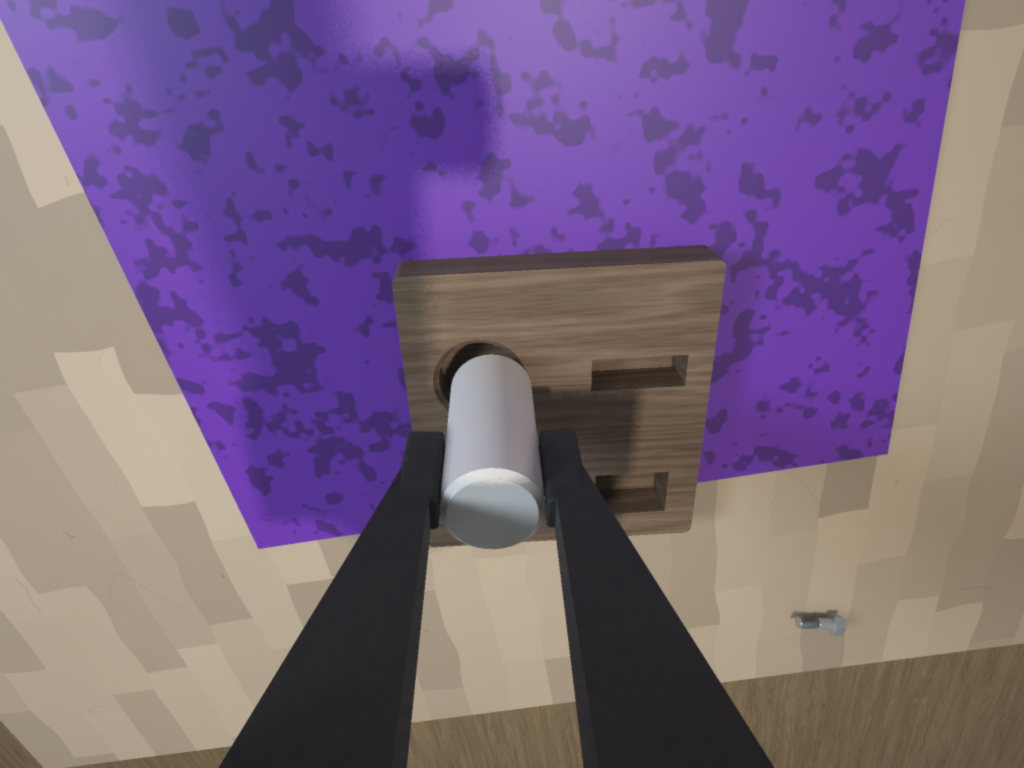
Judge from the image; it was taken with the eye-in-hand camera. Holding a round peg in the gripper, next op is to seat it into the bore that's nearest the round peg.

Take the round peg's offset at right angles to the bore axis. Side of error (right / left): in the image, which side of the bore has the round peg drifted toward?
Right

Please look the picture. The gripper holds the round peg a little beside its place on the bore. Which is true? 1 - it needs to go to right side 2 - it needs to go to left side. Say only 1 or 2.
2

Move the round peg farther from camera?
No

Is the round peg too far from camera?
Yes
